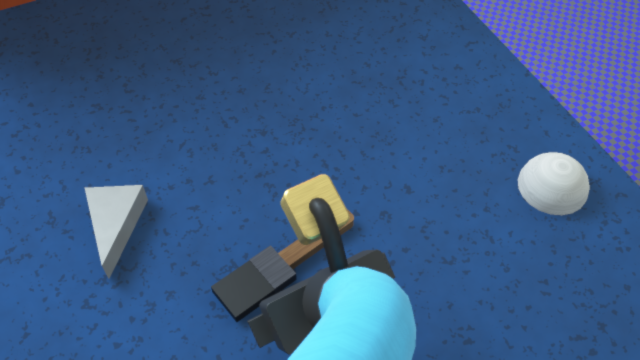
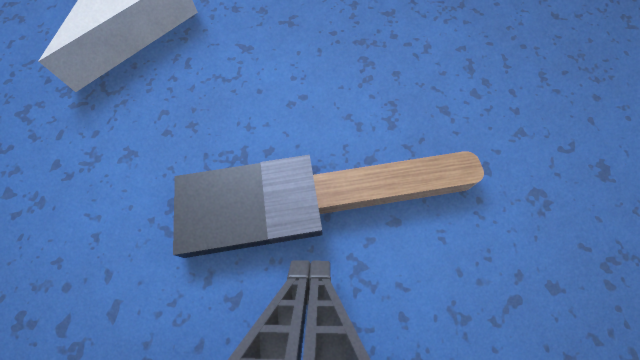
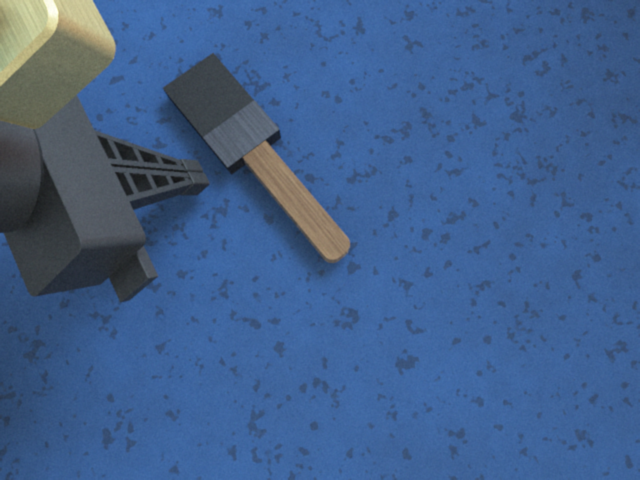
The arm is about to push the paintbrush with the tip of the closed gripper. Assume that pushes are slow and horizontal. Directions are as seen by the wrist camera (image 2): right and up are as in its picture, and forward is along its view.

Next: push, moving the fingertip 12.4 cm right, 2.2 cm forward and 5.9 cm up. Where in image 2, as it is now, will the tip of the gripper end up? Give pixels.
[541, 151]

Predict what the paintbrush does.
It slides along with almost no turn.

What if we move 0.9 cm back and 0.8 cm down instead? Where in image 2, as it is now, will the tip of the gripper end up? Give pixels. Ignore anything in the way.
[309, 298]
